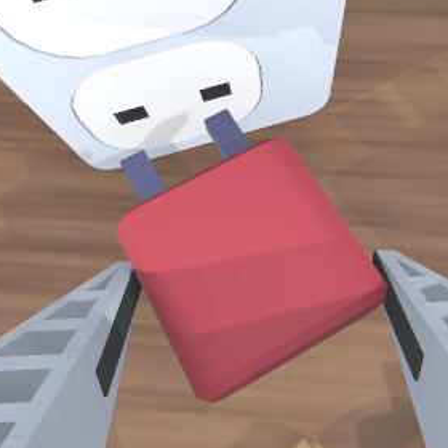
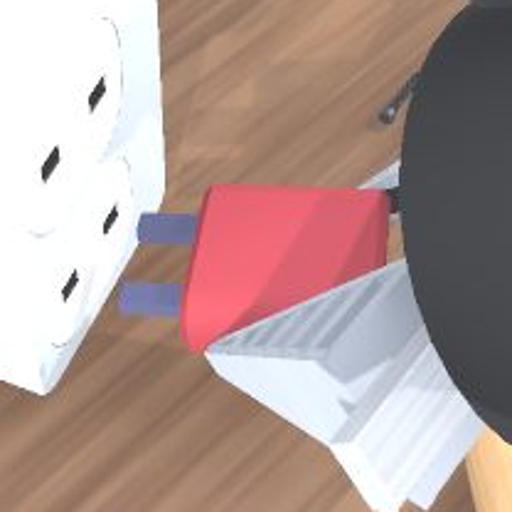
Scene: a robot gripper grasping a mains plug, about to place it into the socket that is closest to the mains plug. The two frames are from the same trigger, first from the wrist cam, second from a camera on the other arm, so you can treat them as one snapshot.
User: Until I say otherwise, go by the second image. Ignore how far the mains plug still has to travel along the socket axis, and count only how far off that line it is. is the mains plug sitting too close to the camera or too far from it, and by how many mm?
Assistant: too close to the camera, 3.7 mm
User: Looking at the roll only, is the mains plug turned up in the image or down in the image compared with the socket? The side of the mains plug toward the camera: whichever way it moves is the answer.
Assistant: up
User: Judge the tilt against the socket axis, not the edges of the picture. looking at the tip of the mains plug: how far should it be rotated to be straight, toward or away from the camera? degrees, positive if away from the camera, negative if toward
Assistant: +4°
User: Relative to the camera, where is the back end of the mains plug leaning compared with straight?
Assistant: Away from the camera
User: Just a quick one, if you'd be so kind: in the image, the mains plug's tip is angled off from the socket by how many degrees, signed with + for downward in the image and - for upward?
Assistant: +15°
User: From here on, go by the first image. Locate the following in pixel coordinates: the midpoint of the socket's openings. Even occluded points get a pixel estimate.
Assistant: (173,103)
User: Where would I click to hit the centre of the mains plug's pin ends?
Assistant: (175,138)
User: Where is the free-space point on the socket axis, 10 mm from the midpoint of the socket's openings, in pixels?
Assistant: (183,138)
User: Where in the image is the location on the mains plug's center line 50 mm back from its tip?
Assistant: (279,316)
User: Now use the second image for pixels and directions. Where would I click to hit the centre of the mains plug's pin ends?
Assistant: (129,261)
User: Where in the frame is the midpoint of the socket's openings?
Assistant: (90,252)
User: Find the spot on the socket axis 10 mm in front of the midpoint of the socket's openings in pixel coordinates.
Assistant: (128,264)
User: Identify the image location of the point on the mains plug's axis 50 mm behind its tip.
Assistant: (347,273)
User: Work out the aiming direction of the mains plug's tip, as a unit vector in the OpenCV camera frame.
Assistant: [-0.97, -0.07, 0.25]
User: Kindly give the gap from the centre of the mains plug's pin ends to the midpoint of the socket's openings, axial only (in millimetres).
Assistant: 11.3 mm
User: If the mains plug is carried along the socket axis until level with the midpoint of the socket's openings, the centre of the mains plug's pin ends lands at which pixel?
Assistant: (86,247)
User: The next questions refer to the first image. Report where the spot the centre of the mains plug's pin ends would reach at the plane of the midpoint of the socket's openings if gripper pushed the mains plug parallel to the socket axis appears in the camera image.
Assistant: (164,97)
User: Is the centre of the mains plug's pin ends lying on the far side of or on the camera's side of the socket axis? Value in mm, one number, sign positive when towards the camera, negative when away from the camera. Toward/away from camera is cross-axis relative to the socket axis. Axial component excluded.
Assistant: 3.3
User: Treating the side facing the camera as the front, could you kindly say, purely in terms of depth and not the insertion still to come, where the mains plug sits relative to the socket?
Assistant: In front of it
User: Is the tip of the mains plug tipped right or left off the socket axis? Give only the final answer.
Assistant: left
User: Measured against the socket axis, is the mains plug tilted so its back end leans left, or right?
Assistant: right
